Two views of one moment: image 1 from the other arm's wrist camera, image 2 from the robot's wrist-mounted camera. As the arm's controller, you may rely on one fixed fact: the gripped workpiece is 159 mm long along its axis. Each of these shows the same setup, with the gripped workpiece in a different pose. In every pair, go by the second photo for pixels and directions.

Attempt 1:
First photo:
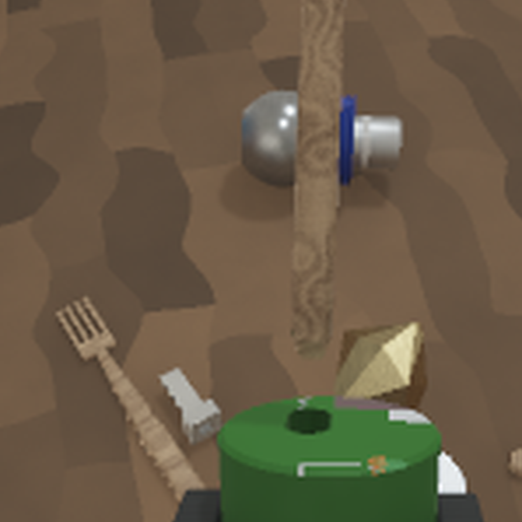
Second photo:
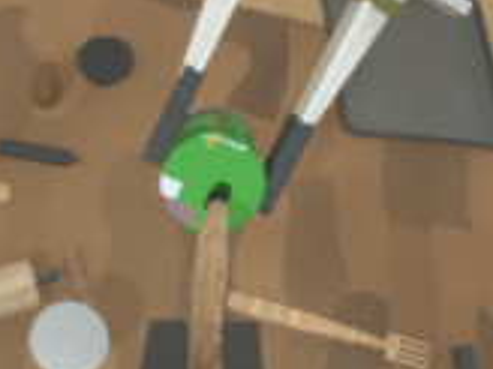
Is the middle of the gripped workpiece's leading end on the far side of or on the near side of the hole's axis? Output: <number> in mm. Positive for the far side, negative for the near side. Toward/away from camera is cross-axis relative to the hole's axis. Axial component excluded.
2.2

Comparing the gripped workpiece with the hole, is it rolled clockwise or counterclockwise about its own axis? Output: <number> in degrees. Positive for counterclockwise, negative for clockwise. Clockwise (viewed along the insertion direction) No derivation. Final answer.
0

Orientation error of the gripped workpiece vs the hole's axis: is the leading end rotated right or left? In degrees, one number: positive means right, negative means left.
2

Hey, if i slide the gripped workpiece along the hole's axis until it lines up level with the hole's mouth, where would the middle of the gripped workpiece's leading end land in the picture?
(213, 204)

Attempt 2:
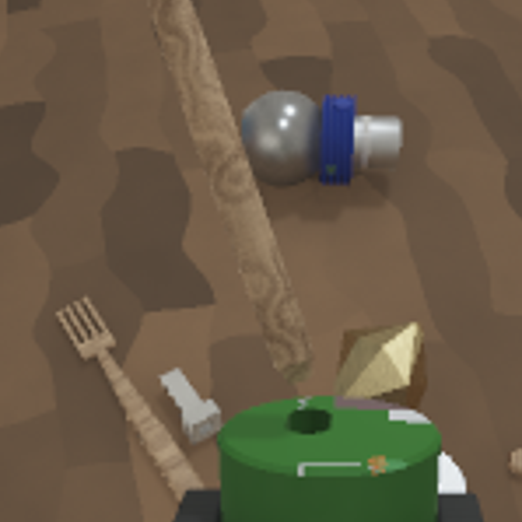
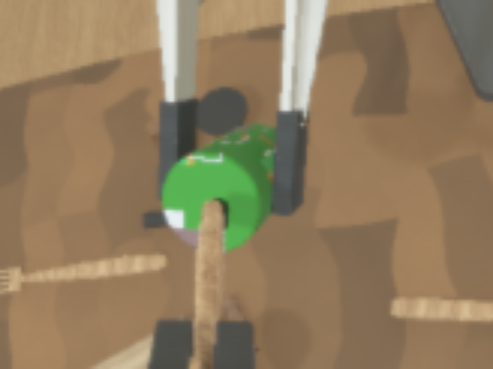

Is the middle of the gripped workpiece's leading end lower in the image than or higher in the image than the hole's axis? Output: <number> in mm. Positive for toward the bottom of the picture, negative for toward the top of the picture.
-3.8

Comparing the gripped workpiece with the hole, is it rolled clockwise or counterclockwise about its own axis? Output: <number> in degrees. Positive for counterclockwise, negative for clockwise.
9

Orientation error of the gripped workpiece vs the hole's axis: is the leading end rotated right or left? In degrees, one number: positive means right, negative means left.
-19

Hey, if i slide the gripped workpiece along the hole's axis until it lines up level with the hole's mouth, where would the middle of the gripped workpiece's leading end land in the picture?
(222, 206)

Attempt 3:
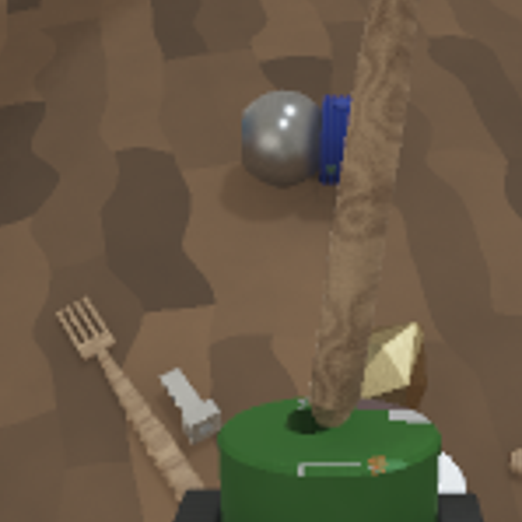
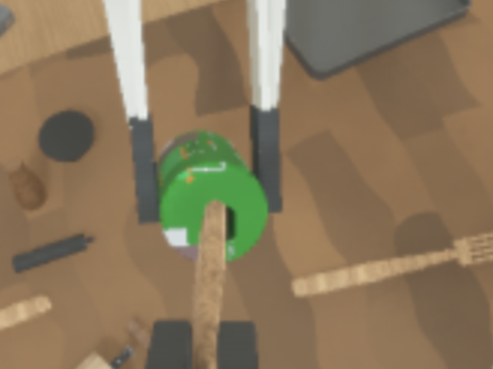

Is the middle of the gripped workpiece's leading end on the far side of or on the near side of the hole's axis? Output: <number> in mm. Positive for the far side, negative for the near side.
-6.2

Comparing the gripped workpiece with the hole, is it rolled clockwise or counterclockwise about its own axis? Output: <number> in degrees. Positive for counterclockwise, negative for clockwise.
-19

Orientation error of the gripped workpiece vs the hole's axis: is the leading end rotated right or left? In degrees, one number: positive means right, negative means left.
7

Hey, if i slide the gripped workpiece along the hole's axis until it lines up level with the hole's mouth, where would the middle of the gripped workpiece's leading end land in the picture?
(213, 212)
